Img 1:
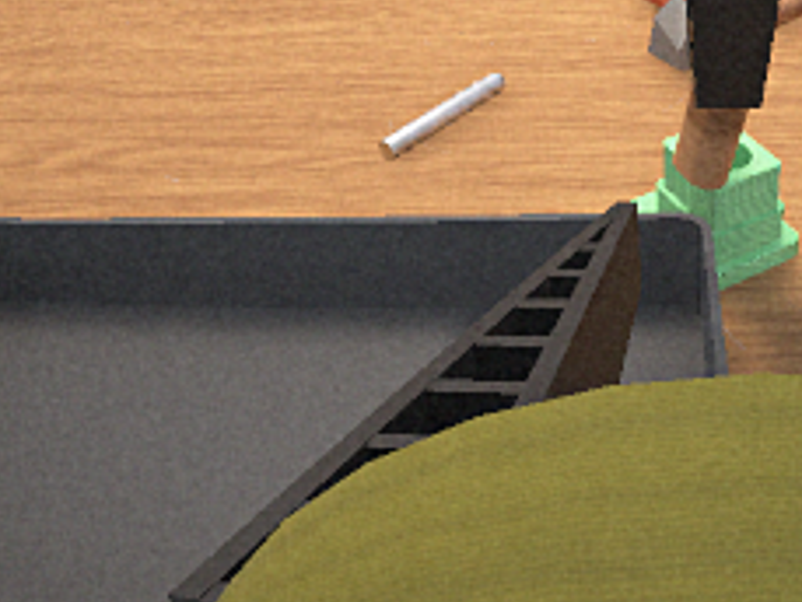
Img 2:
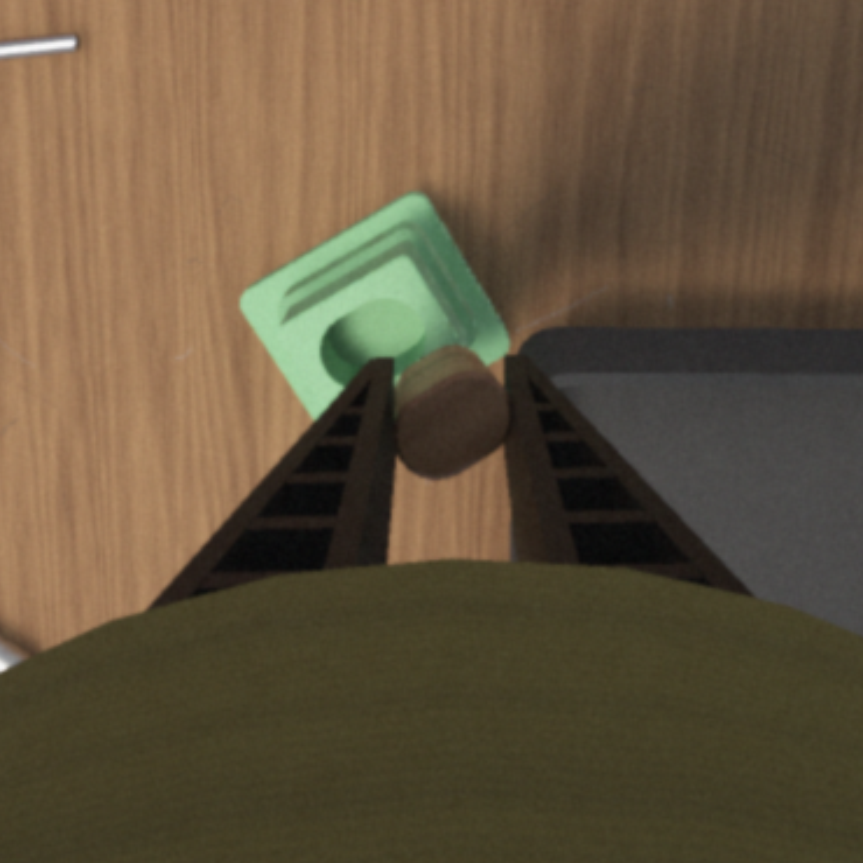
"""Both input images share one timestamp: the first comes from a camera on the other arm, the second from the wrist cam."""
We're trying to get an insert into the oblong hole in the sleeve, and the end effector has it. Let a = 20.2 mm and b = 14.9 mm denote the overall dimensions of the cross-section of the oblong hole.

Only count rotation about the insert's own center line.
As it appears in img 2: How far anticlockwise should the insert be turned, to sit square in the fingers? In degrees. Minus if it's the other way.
-31

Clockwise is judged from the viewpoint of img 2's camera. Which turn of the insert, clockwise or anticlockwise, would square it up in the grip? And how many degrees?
Clockwise, 31 degrees

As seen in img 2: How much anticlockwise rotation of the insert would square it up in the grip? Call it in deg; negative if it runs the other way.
-31

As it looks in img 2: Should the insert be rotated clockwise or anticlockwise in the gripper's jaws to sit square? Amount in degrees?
Clockwise, 31 degrees
